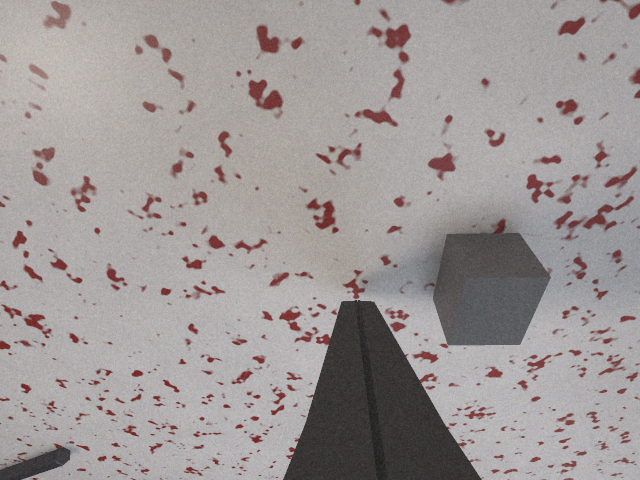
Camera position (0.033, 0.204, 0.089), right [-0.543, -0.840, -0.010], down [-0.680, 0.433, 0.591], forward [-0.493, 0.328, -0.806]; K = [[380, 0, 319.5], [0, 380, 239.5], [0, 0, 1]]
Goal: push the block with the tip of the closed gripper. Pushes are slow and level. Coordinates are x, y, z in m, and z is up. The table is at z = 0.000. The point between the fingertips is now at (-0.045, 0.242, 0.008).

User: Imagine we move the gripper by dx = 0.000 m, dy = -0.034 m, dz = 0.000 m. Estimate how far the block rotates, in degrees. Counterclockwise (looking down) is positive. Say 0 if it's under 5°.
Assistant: -20

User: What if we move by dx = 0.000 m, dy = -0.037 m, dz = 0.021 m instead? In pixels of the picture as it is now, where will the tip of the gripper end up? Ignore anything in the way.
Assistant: (504, 315)
